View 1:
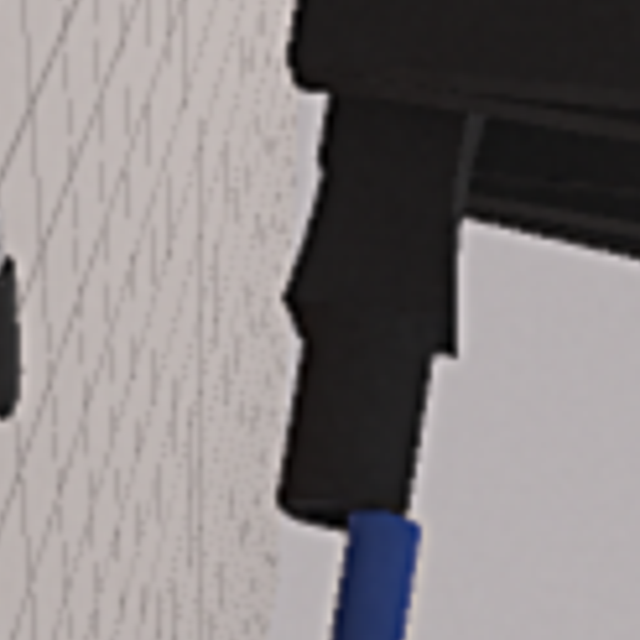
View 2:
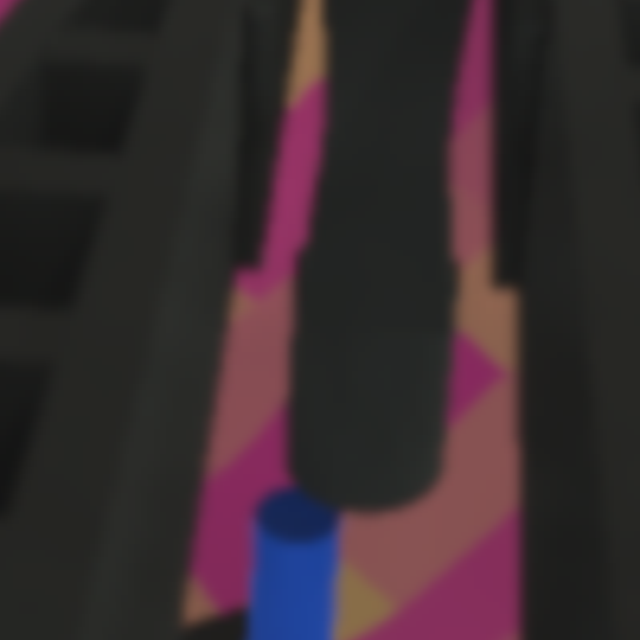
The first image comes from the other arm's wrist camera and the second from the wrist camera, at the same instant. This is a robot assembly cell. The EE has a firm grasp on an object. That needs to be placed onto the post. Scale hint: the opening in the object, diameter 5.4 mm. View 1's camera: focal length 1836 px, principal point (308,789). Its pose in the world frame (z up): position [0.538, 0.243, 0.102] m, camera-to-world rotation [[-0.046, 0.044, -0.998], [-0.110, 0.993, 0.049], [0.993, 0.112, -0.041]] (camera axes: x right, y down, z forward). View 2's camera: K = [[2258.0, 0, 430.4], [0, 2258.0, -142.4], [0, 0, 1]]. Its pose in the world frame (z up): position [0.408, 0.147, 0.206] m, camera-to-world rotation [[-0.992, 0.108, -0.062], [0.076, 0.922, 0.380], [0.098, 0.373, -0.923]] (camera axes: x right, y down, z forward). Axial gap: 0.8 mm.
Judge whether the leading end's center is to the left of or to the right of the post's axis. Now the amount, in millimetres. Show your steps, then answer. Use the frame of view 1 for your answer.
Leading end at (340,517), post at (386,522)
Gap along the axis ≈ 0.8 mm
Pushed straight on, it lands at (338,529)
Its miss has a component of 45.9 px left
Scale that way ≈ 14.44 px/mm
Offset = 45.9 / 14.44 = 3.2 mm
=> Left, 3.2 mm

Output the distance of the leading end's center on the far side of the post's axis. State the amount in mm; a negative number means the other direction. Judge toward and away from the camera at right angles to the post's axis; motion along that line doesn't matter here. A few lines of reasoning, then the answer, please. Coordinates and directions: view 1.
View 1: leading end at (340,517), post at (386,522)
View 2: leading end at (363,463), post at (297,514)
Let g be the gap along the axis, d the offset away from view 1's camera, and s the offset to the right in view 1
s ≈ -3.2 mm
In view 1 it looks -0.2 mm out along the axis: 0.97 g - 0.24 d = -0.2
In view 2 it looks 3.7 mm across the axis (right is positive): 0.99 d + 0.12 s = 3.7
Solving: g = 0.8 mm, d = 4.1 mm
=> 4.1

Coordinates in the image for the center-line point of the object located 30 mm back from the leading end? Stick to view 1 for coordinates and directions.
(406,113)

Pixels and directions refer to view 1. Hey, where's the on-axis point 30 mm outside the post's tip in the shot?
(453,105)

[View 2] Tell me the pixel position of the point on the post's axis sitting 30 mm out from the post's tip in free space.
(323,58)

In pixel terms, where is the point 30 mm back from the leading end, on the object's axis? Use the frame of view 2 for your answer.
(395,15)

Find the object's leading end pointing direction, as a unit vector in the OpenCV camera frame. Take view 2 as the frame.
[-0.07, 0.91, 0.41]

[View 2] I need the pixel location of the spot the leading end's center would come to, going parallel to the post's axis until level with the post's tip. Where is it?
(362,475)

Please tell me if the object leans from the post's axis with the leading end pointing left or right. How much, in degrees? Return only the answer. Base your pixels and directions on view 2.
0°
